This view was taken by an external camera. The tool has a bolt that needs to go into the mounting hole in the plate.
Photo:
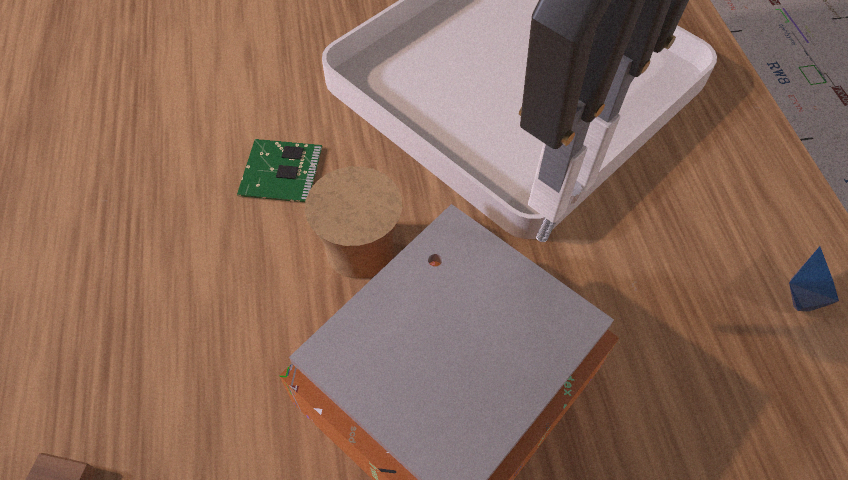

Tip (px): [541, 238]
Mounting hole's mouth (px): [435, 260]
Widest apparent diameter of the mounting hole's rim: 14 px
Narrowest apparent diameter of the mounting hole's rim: 12 px
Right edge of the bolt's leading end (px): [547, 239]
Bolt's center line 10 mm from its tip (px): [549, 222]
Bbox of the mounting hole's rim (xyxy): [427, 254, 442, 266]
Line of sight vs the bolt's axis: 46 deg
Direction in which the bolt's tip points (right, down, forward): [-0.18, 0.64, 0.74]
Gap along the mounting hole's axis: 7 mm
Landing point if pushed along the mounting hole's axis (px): [538, 247]
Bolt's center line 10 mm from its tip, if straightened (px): [545, 224]
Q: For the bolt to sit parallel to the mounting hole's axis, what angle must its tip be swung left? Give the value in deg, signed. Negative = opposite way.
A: -8
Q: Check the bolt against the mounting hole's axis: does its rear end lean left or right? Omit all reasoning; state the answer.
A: Right
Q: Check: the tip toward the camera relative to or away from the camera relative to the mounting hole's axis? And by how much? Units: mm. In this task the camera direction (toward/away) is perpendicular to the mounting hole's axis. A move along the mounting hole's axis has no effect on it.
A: Away, 15 mm
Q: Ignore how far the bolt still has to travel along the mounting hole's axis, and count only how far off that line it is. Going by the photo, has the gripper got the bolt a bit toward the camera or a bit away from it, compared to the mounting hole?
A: A bit away from the camera, 15 mm.
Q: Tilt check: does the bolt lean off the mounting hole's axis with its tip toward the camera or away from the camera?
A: Toward
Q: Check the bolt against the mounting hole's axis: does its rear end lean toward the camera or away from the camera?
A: Away
